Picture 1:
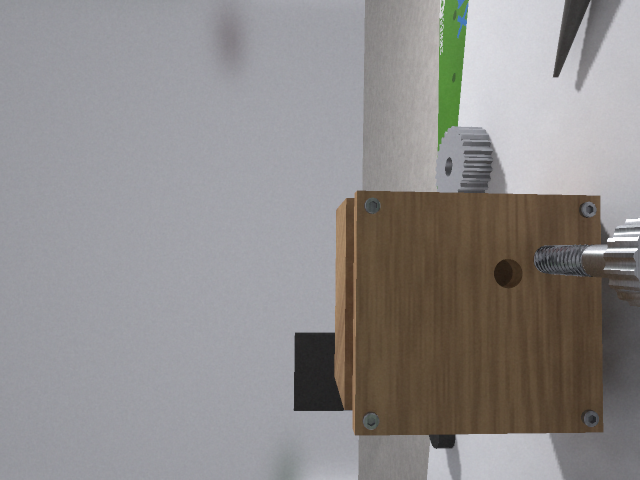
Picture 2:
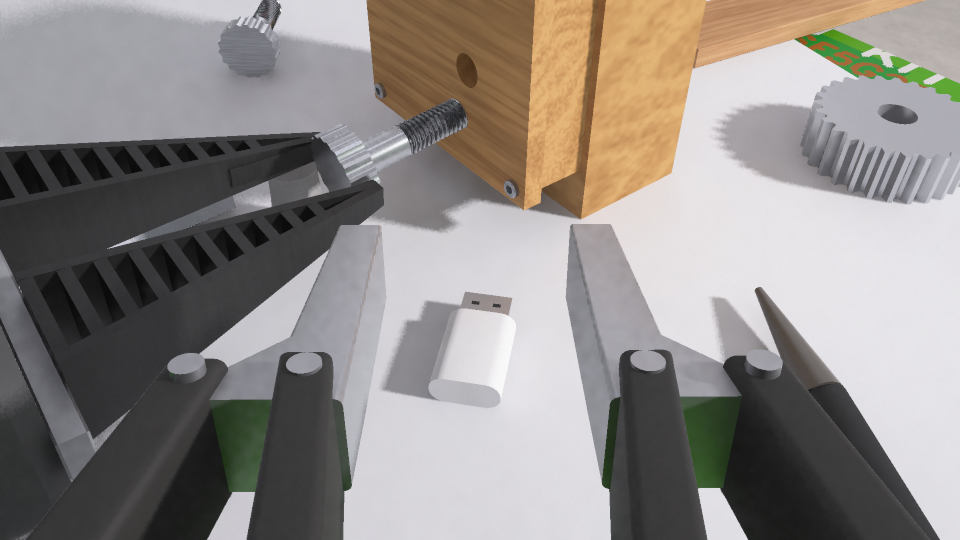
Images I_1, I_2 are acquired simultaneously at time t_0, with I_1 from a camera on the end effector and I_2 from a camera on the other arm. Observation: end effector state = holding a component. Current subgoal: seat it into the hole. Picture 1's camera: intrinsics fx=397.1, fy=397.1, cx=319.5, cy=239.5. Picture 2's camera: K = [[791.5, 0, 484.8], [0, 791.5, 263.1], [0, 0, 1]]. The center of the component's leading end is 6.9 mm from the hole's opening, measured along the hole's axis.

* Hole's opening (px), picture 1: (508, 273)
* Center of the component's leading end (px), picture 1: (545, 259)
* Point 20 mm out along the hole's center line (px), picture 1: (541, 276)
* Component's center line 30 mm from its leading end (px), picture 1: (623, 261)
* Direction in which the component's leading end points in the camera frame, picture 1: [-0.15, 0.03, 0.99]
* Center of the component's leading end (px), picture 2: (459, 112)
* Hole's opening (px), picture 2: (466, 70)
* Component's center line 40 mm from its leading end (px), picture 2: (345, 168)
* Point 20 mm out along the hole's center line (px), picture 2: (411, 90)
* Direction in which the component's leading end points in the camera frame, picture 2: [0.79, -0.47, 0.39]
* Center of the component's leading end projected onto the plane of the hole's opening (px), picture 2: (477, 105)
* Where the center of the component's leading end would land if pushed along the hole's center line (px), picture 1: (533, 259)

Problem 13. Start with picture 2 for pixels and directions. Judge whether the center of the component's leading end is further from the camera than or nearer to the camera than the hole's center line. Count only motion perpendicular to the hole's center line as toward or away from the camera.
Further

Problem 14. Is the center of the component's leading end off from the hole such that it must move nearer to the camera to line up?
Yes

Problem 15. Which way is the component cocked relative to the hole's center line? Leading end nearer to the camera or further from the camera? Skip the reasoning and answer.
Nearer
